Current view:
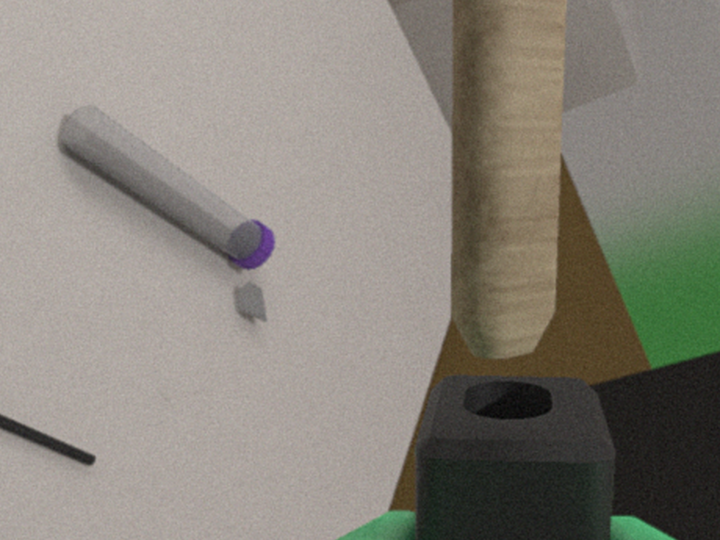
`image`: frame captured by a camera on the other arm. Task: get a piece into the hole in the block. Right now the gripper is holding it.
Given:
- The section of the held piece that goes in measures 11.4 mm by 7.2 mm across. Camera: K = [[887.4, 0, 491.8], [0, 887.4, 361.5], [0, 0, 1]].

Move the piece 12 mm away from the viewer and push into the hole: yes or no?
No. Twist the piece 48 degrees anticlockwise, as seen from its rear end. Then make that move, and guide it straight in.

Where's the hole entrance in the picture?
(507,399)

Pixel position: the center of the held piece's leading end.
(502,351)

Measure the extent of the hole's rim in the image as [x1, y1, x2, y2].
[463, 381, 552, 419]

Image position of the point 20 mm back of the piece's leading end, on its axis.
(507,147)

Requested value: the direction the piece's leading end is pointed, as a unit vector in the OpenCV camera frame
[-0.02, 0.96, 0.27]

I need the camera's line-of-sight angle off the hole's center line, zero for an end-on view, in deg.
72

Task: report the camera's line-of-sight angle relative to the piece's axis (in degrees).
75

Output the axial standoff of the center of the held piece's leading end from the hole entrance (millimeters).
9

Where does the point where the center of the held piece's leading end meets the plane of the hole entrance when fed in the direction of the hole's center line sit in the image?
(501,434)

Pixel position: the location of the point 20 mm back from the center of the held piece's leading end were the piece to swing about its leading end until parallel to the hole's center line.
(507,147)

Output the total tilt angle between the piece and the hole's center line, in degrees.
0
